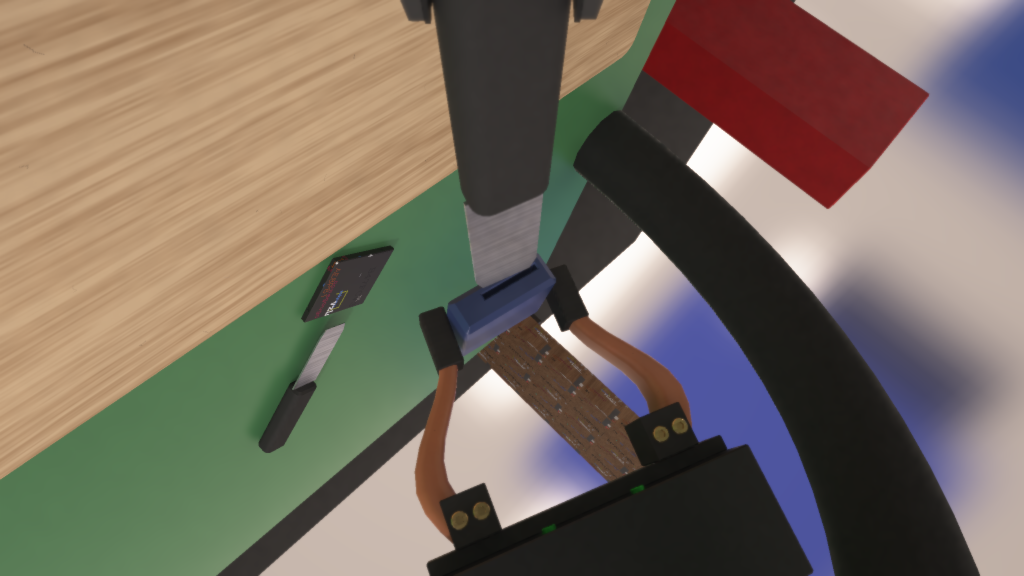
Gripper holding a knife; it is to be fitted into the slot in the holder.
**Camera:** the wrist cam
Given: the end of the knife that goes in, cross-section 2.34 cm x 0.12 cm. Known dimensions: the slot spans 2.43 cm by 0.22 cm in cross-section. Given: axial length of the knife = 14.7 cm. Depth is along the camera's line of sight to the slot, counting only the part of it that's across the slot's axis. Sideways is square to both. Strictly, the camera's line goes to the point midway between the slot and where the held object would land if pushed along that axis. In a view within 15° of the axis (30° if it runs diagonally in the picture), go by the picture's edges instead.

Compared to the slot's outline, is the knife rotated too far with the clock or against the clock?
with
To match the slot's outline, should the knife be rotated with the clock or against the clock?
against
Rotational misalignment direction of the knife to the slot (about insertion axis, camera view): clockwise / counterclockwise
clockwise
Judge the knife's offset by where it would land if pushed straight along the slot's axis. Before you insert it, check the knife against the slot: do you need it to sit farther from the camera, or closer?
Farther
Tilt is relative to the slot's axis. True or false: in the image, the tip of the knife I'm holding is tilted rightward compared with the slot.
True
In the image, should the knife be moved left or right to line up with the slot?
Right
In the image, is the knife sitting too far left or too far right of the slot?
Left
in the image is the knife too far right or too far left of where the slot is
too far left
